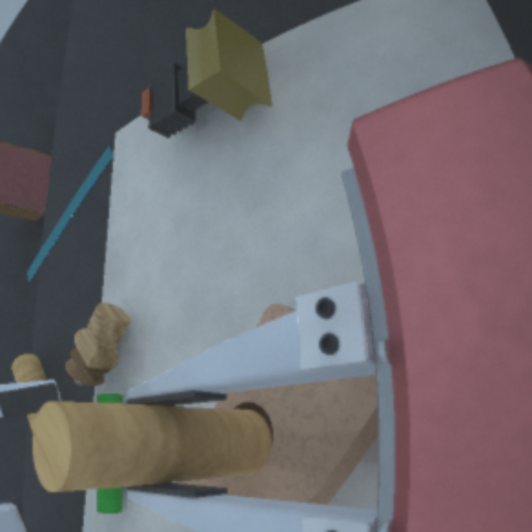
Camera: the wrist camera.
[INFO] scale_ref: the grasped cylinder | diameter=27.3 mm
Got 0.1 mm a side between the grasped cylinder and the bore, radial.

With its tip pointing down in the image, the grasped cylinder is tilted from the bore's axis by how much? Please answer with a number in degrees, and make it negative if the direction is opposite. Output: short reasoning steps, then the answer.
Tip at (245, 442)
50 mm back along its center line: (153, 444)
If it were straight, that would be at (154, 442)
The difference has a component of 1.9 px down in the image
At about 2.89 px/mm, that's 1.9 / 2.89 = 0.7 mm
Its back end leans asin(0.7 / 50) = 1° that way, so its tip points up in the image
Answer: -1
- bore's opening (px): (247, 434)
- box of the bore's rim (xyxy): [223, 401, 273, 467]
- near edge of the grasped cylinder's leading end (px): (271, 442)
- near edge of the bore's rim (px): (273, 434)
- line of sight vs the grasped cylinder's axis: 40°
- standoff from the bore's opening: 0.4 mm
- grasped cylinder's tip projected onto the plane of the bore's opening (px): (246, 442)
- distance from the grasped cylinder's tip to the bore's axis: 3.3 mm
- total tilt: 1°
